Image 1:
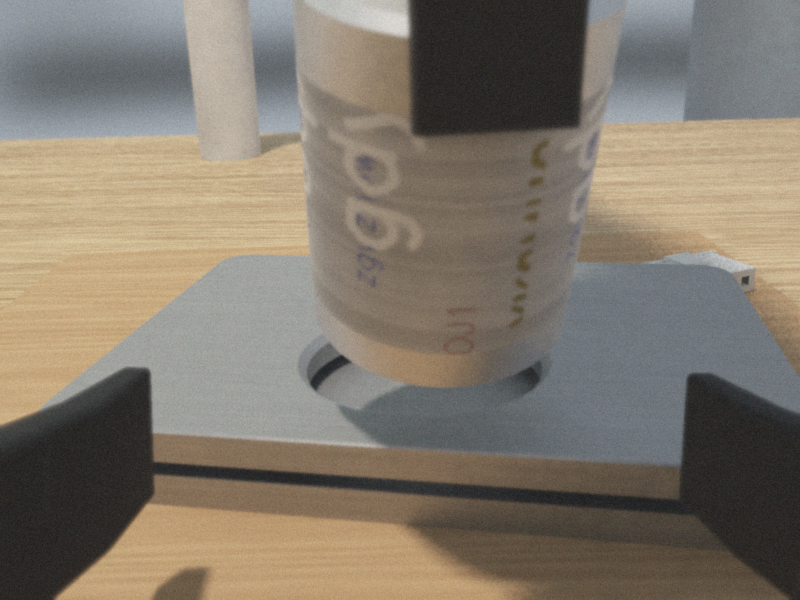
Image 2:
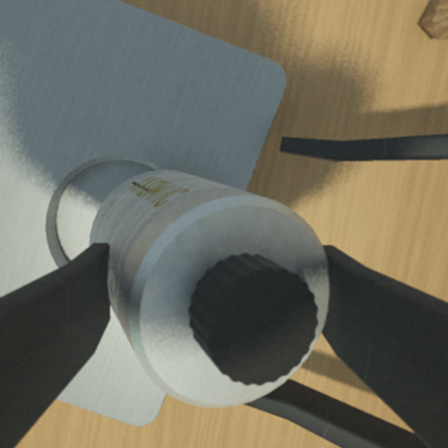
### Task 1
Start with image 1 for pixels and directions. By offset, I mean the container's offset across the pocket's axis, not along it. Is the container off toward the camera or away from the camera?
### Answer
toward the camera
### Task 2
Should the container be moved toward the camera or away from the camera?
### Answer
away from the camera
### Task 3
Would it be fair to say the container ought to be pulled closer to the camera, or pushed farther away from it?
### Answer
pushed
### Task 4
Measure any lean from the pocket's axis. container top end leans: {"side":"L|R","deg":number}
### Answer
{"side":"R","deg":3.1}
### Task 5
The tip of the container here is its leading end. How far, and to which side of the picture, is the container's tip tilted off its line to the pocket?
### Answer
3.1° to the left
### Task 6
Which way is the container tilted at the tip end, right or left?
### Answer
Left
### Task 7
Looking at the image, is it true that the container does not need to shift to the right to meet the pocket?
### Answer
Yes
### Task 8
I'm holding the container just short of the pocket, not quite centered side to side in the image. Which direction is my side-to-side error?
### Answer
Rightward.
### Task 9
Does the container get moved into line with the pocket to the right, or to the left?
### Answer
left
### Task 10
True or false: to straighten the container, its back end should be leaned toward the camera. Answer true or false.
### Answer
false
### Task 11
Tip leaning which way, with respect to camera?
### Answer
Away from the camera.
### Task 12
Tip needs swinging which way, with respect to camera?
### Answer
Toward the camera.
